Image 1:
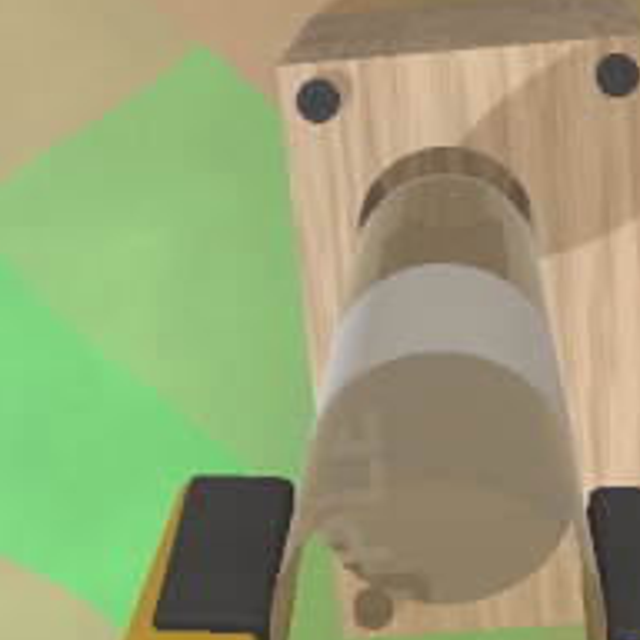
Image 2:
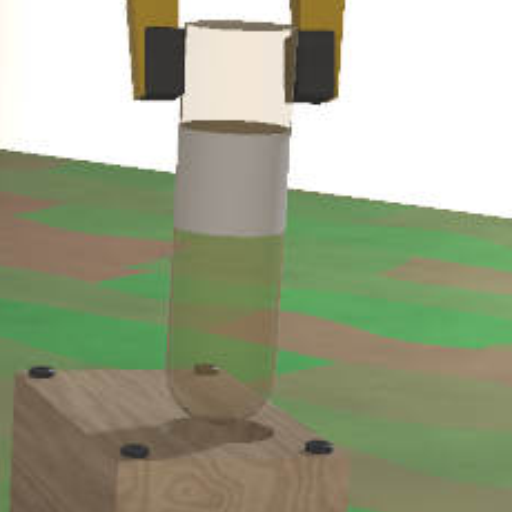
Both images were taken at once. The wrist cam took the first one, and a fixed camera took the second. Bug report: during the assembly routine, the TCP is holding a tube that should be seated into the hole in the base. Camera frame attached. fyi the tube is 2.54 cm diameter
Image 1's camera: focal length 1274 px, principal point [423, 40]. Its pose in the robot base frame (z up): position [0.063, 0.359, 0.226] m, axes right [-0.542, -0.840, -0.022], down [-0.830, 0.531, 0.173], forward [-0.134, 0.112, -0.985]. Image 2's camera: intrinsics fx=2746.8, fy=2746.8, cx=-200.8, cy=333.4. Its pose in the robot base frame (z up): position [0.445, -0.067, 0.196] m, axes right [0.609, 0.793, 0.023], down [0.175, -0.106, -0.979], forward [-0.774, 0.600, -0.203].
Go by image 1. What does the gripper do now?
It's lined up and straight, so push it straight in.
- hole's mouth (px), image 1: [446, 232]
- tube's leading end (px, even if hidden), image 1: [446, 237]
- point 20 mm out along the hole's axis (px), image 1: [446, 281]
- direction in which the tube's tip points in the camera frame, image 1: [0.03, -0.17, 0.98]
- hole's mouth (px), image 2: [217, 429]
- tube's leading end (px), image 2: [217, 422]
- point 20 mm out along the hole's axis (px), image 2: [221, 345]
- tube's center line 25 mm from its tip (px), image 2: [223, 317]
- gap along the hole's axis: 1.6 mm
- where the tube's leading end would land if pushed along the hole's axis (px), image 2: [217, 429]
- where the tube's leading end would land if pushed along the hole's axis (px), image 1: [446, 234]
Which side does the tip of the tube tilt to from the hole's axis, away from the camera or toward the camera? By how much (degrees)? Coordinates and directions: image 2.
0°
